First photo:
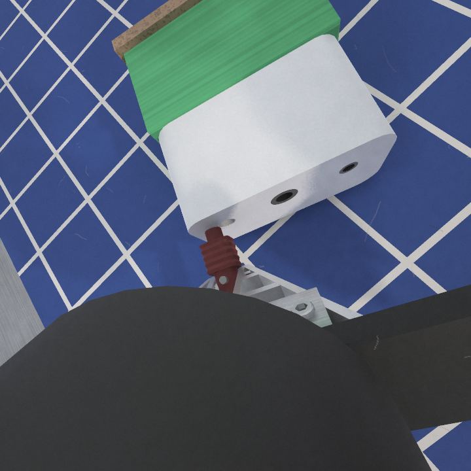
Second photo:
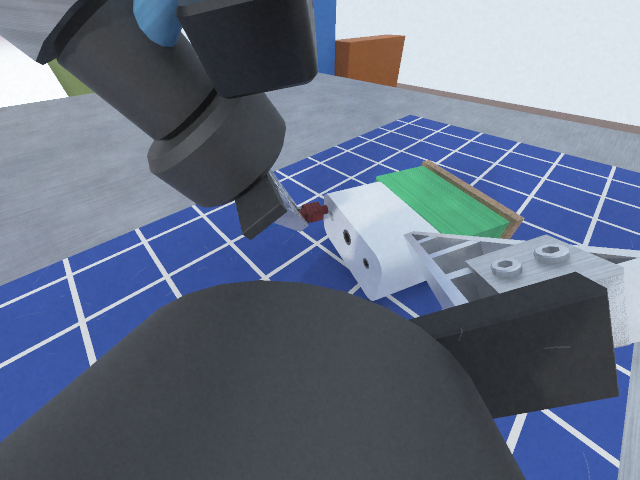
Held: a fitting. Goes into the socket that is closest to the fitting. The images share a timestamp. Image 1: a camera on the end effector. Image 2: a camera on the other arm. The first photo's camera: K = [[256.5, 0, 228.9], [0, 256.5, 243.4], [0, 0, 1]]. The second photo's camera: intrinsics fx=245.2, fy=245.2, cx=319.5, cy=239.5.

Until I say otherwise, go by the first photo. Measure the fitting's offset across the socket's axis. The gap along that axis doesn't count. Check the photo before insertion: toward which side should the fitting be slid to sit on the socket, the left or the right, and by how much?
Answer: The right, 6.4 mm
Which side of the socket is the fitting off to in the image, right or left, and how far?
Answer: Left, 6.4 mm
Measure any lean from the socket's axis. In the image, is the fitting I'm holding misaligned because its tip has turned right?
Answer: Yes
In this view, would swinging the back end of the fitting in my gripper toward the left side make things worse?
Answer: Yes
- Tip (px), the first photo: (212, 230)
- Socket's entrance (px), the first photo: (226, 223)
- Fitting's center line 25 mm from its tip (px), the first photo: (231, 289)
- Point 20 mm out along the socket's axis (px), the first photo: (243, 268)
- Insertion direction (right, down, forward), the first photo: [-0.33, -0.91, 0.26]
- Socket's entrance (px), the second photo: (331, 216)
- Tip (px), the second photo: (326, 209)
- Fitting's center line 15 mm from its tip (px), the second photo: (307, 213)
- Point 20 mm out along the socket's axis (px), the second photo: (306, 222)
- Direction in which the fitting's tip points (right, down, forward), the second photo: [0.94, -0.25, 0.25]
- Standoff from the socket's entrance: 1.3 mm
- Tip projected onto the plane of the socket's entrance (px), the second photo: (328, 208)
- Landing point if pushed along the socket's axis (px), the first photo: (211, 227)
